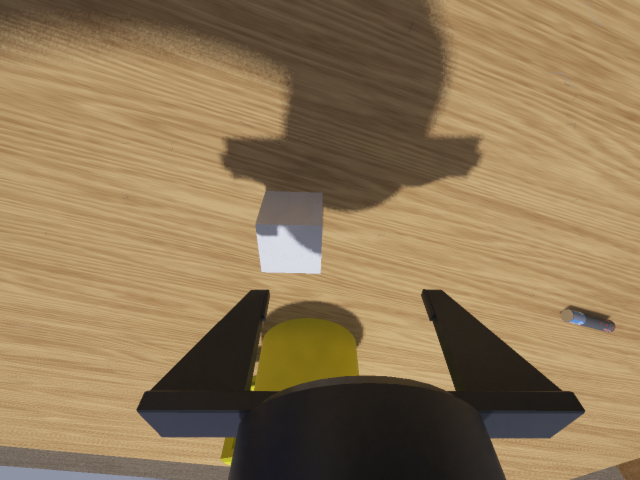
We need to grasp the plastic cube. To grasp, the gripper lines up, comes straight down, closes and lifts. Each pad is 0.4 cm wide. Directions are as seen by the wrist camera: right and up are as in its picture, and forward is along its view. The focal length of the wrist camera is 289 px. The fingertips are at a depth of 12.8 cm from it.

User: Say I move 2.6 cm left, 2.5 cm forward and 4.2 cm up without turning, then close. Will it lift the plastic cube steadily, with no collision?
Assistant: No

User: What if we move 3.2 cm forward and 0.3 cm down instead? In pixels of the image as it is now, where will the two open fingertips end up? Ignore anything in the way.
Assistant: (279, 286) and (401, 286)

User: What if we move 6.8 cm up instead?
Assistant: (269, 137) and (421, 136)

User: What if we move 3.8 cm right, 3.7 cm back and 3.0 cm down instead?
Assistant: (369, 410) and (585, 410)

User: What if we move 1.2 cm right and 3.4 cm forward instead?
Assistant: (302, 281) and (422, 281)

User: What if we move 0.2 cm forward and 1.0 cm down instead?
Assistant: (270, 313) and (419, 313)

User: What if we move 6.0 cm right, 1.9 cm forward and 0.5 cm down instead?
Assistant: (393, 294) and (526, 294)

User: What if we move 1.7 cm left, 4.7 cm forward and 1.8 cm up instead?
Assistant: (255, 249) and (366, 248)
